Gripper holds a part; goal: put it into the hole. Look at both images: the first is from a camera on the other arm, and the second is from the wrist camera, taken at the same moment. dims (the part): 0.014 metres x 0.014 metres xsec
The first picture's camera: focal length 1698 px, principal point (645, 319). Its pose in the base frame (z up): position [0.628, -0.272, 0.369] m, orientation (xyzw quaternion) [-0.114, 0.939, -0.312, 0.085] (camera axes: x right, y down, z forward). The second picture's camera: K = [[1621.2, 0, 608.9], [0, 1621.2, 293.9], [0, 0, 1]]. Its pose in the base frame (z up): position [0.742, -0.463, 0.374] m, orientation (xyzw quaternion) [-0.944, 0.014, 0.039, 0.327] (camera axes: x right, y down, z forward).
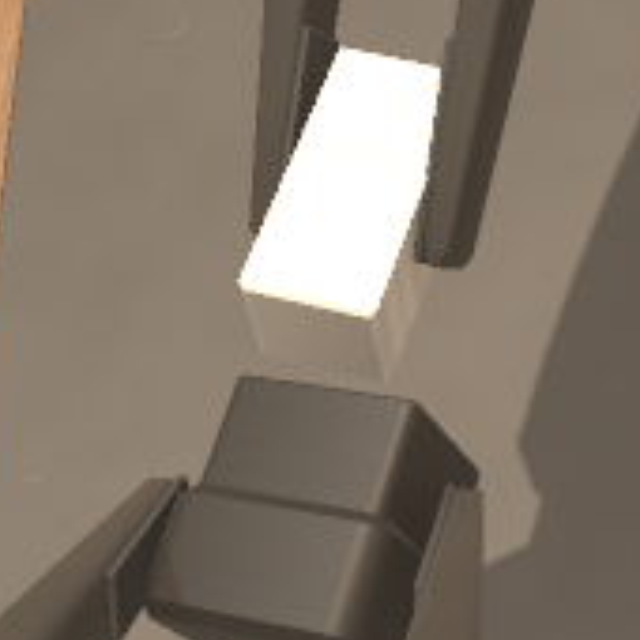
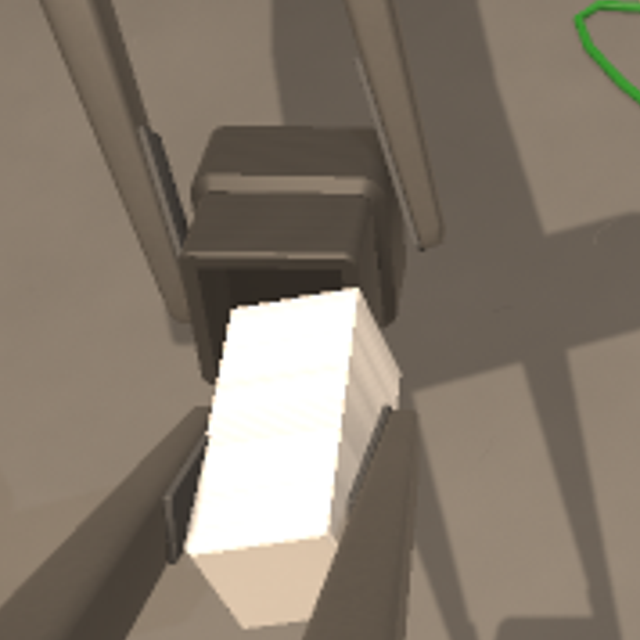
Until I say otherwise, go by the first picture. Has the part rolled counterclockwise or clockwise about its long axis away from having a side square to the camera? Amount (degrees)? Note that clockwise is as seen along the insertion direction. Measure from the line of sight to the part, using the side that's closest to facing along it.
18° clockwise

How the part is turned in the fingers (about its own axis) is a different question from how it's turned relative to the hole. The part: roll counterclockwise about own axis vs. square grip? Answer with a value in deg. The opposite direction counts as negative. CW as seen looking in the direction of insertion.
13

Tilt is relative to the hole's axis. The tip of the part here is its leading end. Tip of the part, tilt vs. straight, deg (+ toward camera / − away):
8°

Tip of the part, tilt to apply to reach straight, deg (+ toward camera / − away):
-8°

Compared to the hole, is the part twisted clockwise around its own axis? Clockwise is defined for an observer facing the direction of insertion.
no

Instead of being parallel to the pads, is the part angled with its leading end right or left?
right

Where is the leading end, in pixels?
(315, 337)

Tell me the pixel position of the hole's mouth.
(364, 424)

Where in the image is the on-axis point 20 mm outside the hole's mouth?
(422, 248)

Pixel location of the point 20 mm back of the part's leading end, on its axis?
(377, 180)

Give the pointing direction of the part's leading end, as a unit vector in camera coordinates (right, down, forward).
[-0.24, 0.83, -0.50]

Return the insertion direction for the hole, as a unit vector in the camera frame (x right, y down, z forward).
[-0.24, 0.89, -0.38]

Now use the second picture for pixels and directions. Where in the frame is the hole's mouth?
(277, 324)

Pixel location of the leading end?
(318, 338)

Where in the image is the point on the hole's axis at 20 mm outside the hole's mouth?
(242, 448)

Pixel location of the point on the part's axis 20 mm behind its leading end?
(296, 487)

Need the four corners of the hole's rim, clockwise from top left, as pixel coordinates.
(196, 267), (341, 269), (353, 378), (216, 375)

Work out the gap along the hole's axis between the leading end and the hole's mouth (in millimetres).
7.0

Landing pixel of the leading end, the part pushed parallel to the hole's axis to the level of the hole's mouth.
(328, 297)

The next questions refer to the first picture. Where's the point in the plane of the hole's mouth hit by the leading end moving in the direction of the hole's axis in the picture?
(293, 400)
